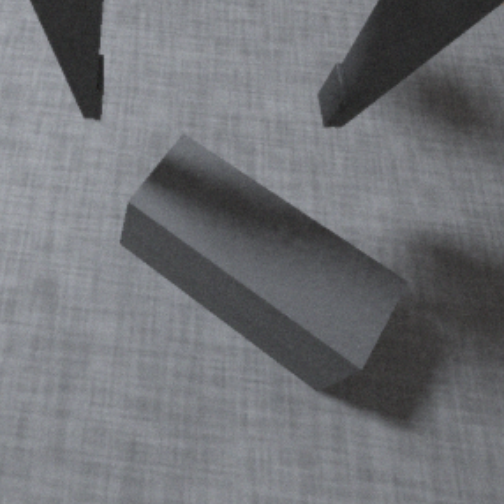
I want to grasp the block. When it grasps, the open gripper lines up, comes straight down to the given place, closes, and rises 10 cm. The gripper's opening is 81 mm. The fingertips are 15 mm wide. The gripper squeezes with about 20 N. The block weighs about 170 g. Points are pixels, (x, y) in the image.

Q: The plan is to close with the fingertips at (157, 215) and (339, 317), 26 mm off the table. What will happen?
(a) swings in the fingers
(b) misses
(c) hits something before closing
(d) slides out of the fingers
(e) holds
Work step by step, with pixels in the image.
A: Way in: a finger hits the block at (151, 205).
Answer: c
